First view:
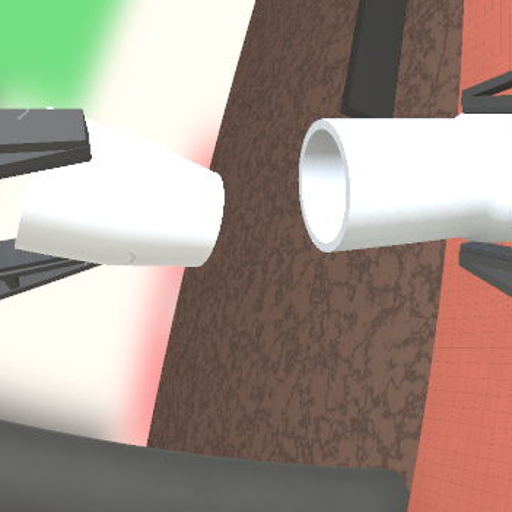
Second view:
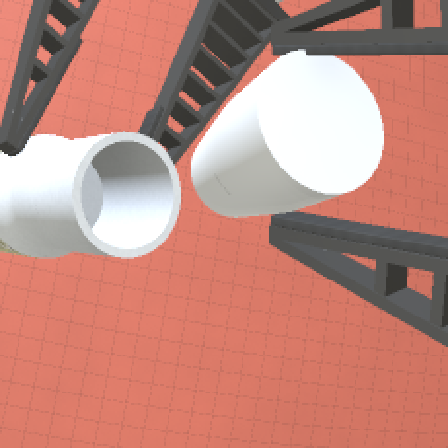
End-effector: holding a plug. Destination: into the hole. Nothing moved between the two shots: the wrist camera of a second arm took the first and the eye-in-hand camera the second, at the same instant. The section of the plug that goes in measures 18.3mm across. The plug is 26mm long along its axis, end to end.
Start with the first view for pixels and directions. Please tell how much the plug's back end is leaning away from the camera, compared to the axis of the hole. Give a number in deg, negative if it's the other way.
-8
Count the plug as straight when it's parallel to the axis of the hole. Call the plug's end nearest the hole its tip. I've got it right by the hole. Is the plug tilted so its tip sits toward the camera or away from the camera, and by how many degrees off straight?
Tip away from the camera, 8°
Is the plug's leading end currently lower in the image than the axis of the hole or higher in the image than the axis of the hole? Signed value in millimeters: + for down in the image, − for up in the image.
4
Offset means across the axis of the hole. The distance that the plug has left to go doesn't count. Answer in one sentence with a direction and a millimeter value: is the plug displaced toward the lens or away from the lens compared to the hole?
It is displaced 5 mm toward the lens.
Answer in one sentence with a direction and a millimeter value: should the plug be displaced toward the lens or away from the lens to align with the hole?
It should be displaced 5 mm away from the lens.
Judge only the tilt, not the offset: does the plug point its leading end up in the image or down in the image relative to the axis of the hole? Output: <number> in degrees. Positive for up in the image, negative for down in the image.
-14
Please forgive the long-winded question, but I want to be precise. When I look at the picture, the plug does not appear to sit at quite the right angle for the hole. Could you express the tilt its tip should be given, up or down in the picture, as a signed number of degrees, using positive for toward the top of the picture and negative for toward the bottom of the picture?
+14°
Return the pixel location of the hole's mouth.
(321,185)
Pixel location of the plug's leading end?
(205,219)
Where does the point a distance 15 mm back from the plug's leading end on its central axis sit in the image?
(104,196)
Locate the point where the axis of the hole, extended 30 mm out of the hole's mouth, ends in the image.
(135,192)
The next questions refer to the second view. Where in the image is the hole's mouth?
(129,194)
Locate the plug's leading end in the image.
(231,174)
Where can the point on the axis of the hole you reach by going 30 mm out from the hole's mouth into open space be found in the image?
(240,191)
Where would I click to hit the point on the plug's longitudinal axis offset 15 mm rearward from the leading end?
(280,145)
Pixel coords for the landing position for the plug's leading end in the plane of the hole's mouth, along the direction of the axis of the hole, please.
(158,179)
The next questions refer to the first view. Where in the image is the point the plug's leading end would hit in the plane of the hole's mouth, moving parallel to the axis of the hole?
(335,211)
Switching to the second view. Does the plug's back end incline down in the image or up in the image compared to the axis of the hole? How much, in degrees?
13° up
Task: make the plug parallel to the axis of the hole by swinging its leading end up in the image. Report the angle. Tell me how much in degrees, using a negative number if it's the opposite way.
13
